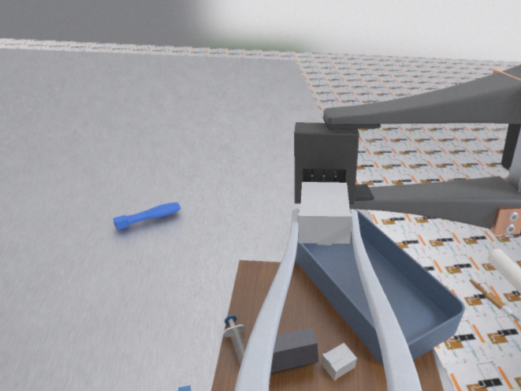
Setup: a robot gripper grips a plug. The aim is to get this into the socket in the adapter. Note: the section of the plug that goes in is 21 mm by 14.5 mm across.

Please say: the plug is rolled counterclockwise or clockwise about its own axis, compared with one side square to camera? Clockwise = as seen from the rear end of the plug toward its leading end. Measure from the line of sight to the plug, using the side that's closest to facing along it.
clockwise
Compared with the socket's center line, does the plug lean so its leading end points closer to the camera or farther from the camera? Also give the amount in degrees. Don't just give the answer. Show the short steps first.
Leading end at [324, 194]
20 mm back along its center line: [324, 220]
If it were straight, that would be at [324, 216]
The difference has a component of 4.2 px farther from the camera
At about 1.94 px/mm, that's 4.2 / 1.94 = 2.2 mm
Its rear end leans asin(2.2 / 20) = 6° that way, so its leading end points closer to the camera
So: 6° closer
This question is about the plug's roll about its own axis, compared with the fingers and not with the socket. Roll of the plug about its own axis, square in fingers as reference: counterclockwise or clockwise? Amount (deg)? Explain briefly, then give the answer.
Across its leading end, its midline runs from [302, 194] to [345, 195]
Square in the fingers, that would run from [302, 194] to [345, 195]
So it's rolled about 0°
So: 0°
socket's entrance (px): [323, 182]
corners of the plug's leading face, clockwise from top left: [302, 181], [346, 182], [344, 207], [302, 206]
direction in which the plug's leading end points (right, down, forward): [-0.02, -0.55, 0.83]
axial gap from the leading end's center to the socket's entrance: 12.4 mm
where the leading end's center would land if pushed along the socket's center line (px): [323, 183]
